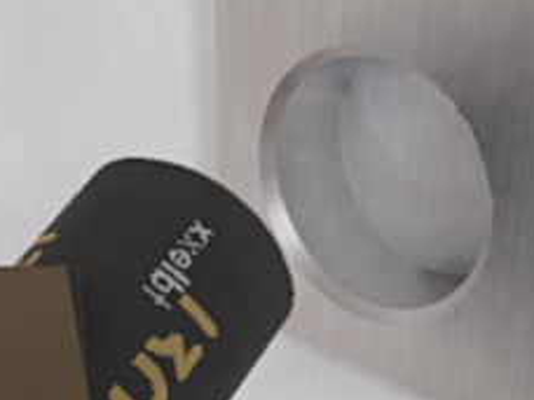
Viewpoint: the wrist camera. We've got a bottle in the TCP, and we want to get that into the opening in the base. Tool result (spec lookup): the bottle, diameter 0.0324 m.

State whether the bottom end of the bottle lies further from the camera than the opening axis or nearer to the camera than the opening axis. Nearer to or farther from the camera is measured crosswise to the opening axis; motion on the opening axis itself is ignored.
further

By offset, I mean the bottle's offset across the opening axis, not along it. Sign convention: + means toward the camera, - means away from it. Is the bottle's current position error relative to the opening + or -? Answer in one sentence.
The error is -.

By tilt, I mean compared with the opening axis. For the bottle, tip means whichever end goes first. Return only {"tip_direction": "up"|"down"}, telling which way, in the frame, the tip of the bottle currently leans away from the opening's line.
{"tip_direction": "up"}

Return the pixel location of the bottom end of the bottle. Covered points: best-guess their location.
(193, 241)

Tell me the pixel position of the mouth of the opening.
(363, 191)

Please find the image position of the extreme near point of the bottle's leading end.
(255, 212)

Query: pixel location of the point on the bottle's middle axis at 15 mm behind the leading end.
(133, 318)

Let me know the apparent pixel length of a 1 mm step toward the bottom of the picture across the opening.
7.4

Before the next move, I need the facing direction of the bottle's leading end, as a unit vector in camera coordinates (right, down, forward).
[0.58, -0.71, 0.39]

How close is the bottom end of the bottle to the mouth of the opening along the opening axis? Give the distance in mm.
20.4 mm

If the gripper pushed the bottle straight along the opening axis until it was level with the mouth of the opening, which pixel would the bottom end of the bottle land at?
(300, 193)
